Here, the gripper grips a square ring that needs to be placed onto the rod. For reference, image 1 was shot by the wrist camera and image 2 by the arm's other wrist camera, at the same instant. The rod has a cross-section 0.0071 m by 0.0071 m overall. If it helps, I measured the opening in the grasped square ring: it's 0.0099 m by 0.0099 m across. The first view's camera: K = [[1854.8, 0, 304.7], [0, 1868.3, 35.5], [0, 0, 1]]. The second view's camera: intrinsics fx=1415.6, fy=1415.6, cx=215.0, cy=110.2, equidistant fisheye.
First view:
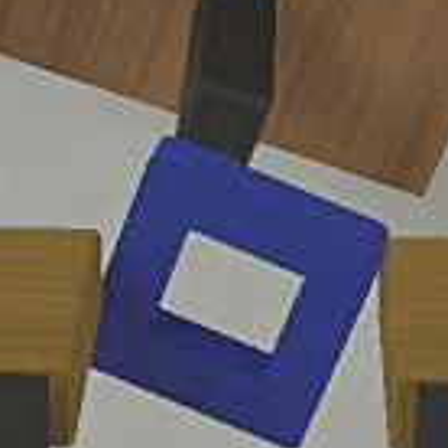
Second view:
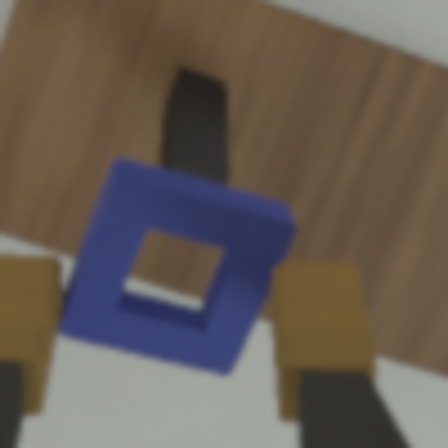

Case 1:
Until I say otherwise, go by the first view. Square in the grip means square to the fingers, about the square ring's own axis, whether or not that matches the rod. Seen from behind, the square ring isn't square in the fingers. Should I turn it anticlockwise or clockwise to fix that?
anticlockwise

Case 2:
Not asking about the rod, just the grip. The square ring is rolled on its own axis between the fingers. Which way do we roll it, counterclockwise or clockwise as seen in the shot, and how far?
Counterclockwise, 19°

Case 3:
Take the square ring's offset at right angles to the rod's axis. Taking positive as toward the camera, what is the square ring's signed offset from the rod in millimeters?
-3.3 mm

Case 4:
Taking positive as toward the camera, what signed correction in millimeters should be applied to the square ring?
+3.3 mm

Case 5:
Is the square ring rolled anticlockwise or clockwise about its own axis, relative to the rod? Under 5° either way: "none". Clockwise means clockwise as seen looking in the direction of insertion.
none

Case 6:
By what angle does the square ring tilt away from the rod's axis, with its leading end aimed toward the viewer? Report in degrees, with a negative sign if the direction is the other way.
-2

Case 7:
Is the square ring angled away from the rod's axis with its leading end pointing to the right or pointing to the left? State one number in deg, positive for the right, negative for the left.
8

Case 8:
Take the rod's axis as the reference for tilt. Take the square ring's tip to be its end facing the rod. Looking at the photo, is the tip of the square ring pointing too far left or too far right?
It's pointing too far right.
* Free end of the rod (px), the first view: (223, 127)
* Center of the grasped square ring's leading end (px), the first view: (235, 280)
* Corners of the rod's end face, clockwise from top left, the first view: (203, 89), (264, 109), (242, 164), (182, 144)
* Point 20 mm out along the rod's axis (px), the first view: (213, 230)
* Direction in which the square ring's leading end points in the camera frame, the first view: [0.14, -0.32, 0.94]
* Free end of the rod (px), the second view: (191, 198)
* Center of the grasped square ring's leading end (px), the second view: (171, 258)
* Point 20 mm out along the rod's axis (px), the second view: (189, 278)
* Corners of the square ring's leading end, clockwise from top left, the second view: (114, 154), (291, 203), (224, 354), (54, 312)
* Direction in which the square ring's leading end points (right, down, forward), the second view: [-0.14, -0.41, 0.90]
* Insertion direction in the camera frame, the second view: [0.00, -0.37, 0.93]
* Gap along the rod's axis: 22.0 mm
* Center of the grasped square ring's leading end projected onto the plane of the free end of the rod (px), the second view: (176, 172)
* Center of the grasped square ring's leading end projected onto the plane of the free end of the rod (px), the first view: (243, 161)

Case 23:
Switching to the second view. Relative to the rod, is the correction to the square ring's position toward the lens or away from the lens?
Away from the lens

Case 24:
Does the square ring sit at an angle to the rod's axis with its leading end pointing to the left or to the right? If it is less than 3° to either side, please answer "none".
Left
